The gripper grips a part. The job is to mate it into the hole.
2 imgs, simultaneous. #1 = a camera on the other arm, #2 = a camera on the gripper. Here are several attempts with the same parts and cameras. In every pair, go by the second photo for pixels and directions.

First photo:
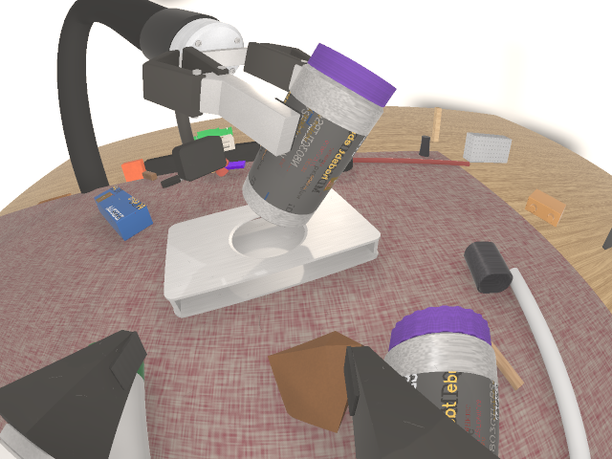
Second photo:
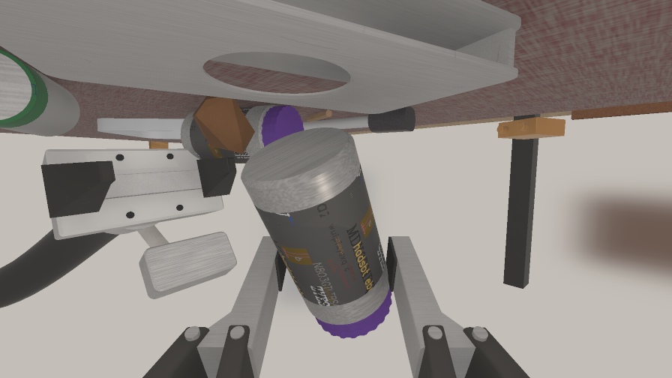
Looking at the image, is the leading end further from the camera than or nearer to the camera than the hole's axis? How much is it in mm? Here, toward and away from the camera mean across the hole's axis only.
Further, 7.5 mm
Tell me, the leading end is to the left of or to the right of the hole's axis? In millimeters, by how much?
Right, 5.7 mm
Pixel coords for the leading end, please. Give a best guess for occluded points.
(295, 150)
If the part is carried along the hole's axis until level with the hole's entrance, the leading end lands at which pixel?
(295, 87)
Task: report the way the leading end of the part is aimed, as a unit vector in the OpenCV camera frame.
[-0.27, -0.82, -0.51]

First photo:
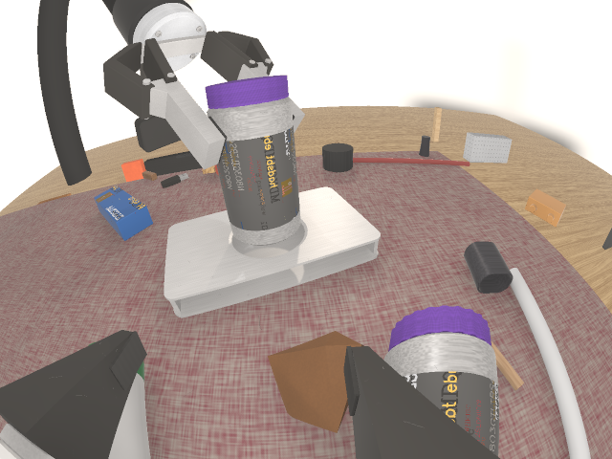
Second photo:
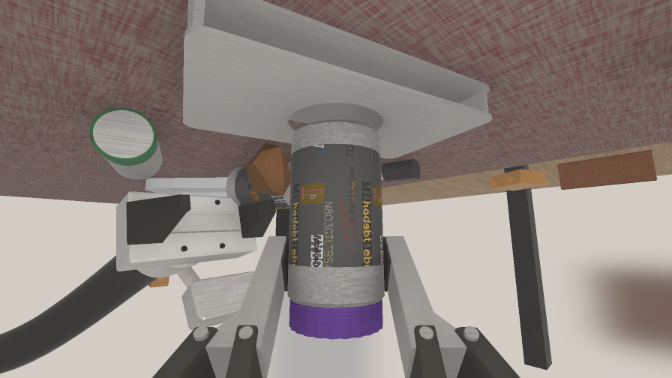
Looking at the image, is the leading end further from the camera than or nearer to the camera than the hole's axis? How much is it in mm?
Nearer, 0.2 mm
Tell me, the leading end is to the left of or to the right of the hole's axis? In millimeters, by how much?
Right, 0.1 mm
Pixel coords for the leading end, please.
(336, 135)
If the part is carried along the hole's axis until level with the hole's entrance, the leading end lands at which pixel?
(336, 126)
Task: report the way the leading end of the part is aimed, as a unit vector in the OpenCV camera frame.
[0.00, -0.98, 0.17]

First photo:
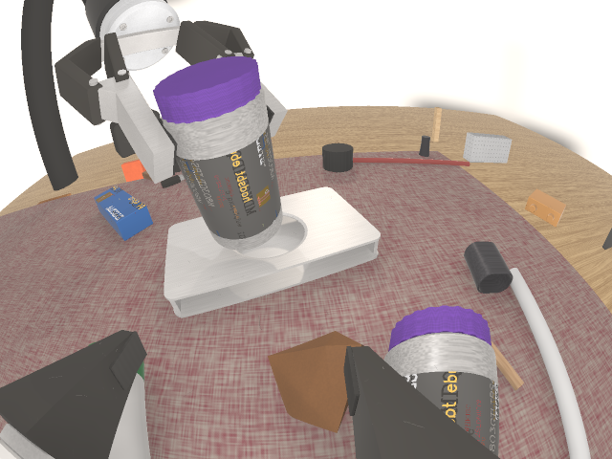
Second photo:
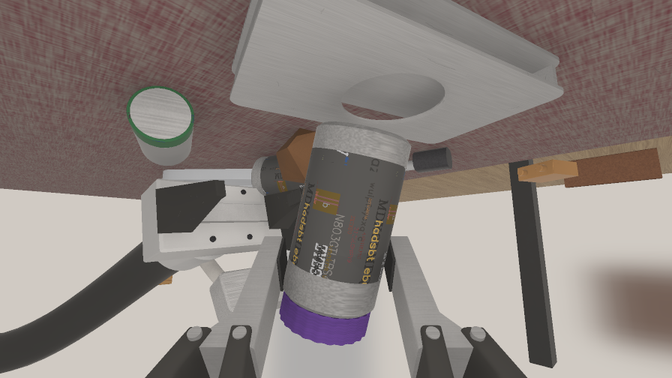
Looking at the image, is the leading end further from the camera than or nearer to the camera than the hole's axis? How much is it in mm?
Nearer, 3.4 mm
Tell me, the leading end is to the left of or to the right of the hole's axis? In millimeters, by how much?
Left, 14.0 mm
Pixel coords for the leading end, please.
(364, 134)
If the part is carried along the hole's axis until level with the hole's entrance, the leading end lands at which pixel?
(363, 102)
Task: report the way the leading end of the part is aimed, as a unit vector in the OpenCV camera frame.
[0.22, -0.98, -0.04]

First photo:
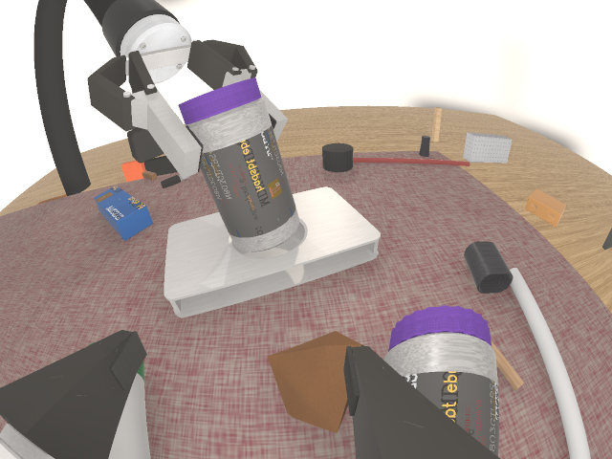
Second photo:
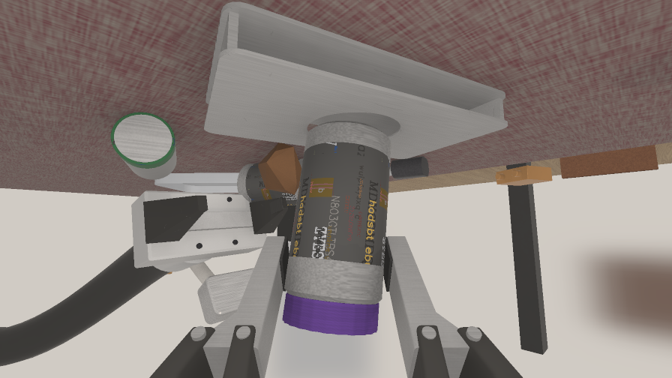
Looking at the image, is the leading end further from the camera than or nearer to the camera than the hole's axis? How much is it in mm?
Further, 2.2 mm
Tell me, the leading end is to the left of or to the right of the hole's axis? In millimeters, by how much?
Left, 2.7 mm
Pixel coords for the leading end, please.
(348, 140)
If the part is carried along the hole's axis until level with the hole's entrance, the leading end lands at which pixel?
(348, 133)
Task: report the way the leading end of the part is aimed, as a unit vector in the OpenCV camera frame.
[0.11, -0.96, 0.27]
